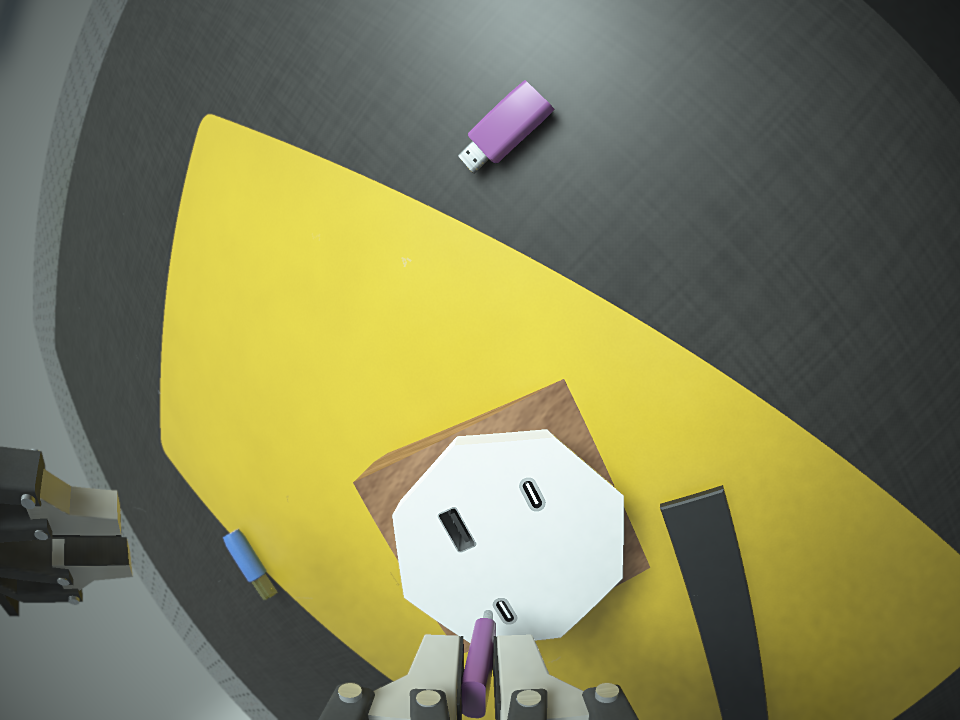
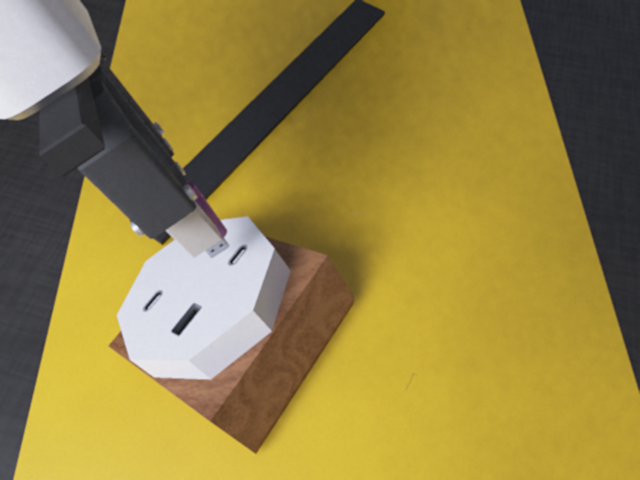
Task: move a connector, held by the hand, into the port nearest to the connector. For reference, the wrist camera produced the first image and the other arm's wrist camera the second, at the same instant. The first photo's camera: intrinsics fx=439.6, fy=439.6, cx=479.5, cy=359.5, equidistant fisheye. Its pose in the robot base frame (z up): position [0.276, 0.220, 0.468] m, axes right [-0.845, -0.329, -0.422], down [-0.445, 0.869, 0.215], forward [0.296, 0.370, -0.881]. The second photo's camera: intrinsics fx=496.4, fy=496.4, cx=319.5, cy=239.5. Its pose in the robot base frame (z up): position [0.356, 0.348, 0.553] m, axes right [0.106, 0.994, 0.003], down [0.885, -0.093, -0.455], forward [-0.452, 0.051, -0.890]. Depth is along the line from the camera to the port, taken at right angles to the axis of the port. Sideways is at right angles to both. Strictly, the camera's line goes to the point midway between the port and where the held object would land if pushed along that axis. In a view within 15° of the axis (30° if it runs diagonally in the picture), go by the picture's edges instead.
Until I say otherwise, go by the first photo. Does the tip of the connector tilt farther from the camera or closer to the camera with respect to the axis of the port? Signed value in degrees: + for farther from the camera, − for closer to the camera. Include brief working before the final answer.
If it were straight, the connector would be seen about 34° from end-on
It's seen about 38° from end-on
Its back end leans 38 - 34 = 4° farther from the camera, so its tip points closer to the camera
Final answer: -4
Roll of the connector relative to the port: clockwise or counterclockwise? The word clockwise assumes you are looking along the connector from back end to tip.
Clockwise
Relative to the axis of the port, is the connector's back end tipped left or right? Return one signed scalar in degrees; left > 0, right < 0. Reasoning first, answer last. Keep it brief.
Tip at (488, 620)
30 mm back along its center line: (474, 696)
If it were straight, that would be at (491, 692)
The difference has a component of 17.4 px left
At about 4.62 px/mm, that's 17.4 / 4.62 = 3.8 mm
Its back end leans asin(3.8 / 30) = 7° that way, so its tip points right
Final answer: +7
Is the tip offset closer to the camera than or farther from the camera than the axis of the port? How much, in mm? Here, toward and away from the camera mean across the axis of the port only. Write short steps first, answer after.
The first photo: tip at (488, 620), port at (505, 611)
The second photo: tip at (219, 251), port at (237, 255)
Let g be the gap along the axis, d the offset away from the first photo's camera, and s the offset to the right in the first photo
s ≈ -5.0 mm
In the first photo it looks 2.3 mm out along the axis: 0.54 g + 0.84 d + 0.03 s = 2.3
In the second photo it looks 5.2 mm out along the axis: 0.79 g - 0.03 d + 0.61 s = 5.2
Solving: g = 10.3 mm, d = -3.7 mm
Final answer: 3.7 mm closer
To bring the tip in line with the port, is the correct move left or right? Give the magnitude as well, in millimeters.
5.0 mm right
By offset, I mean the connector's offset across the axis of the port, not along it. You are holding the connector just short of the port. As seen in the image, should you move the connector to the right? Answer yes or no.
Yes
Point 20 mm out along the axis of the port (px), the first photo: (509, 650)
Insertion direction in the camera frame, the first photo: [0.00, 0.00, 1.00]
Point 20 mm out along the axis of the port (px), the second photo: (209, 221)
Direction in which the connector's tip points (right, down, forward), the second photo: [0.30, 0.59, 0.75]
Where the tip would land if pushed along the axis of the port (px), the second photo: (234, 267)
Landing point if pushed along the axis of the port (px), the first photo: (487, 602)
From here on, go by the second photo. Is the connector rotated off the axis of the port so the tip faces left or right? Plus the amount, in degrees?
2° left
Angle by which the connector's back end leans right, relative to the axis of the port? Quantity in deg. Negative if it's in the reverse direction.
+2
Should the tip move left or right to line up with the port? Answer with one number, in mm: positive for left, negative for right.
-4.1
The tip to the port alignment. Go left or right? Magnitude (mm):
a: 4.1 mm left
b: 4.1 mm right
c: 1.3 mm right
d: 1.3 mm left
b
